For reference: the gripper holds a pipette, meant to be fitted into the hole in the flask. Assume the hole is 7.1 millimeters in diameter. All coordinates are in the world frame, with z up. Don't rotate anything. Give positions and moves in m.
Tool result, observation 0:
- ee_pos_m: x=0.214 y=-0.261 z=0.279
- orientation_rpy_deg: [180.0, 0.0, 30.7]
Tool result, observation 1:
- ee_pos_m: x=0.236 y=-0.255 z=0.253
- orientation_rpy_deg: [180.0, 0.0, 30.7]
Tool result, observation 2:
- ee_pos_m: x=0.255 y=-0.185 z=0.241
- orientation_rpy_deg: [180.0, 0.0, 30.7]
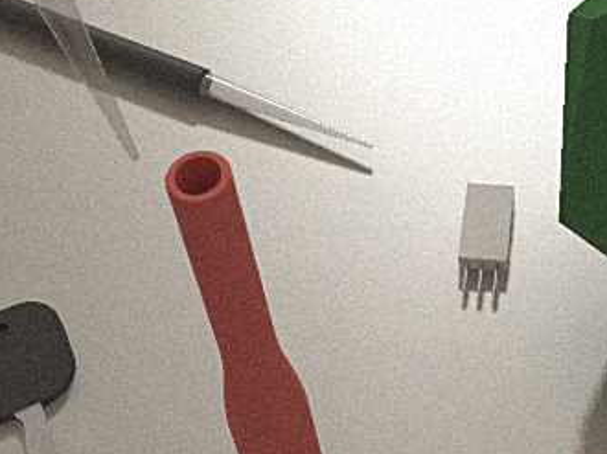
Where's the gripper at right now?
x=0.255 y=-0.185 z=0.241
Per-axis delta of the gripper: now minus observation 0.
x=0.041 y=0.076 z=-0.038
